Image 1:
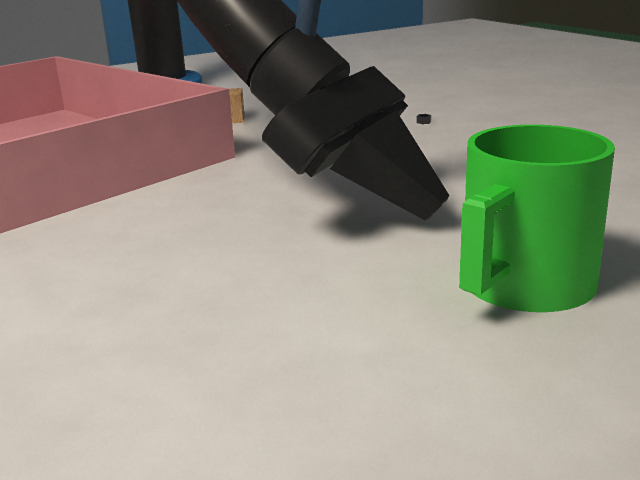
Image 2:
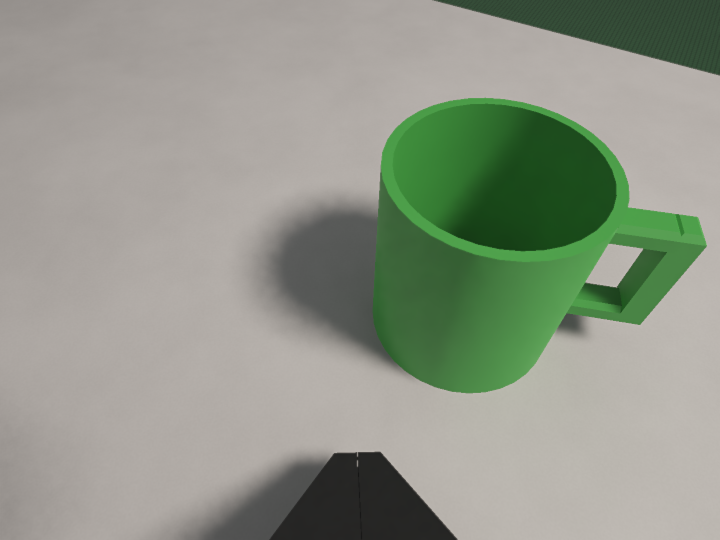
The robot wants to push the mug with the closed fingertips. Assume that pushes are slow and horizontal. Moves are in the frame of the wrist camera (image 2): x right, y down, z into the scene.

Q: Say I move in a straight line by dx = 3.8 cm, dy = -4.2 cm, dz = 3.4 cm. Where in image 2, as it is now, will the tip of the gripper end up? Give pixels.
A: (459, 325)

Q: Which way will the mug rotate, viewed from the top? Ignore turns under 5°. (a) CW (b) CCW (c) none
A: c

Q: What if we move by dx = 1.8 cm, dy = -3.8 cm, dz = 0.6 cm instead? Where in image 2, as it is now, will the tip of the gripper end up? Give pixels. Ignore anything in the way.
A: (414, 350)

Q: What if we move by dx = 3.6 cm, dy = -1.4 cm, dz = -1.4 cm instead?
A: (484, 444)

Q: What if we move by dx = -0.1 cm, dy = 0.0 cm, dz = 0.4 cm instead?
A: (355, 469)
